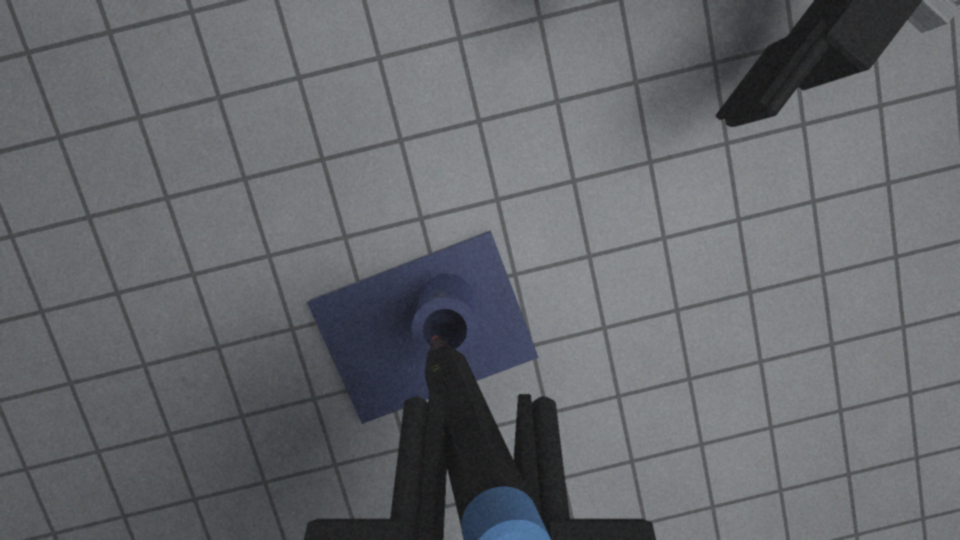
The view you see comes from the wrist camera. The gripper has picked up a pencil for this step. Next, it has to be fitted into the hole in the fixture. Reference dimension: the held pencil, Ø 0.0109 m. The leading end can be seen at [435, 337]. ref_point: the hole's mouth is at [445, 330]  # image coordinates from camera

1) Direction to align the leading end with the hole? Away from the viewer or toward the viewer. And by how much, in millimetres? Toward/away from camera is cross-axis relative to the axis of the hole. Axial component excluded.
Toward, 0.4 mm
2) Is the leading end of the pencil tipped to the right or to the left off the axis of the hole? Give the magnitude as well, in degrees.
Left, 8.1°
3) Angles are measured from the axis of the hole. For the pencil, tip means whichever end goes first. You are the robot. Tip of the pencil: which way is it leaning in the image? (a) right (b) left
b
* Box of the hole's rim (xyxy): [422, 308, 467, 351]
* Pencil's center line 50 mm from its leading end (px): [460, 410]
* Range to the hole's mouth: 17.1 cm
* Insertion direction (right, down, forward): [-0.04, -0.18, 0.98]
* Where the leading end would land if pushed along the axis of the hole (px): [435, 330]
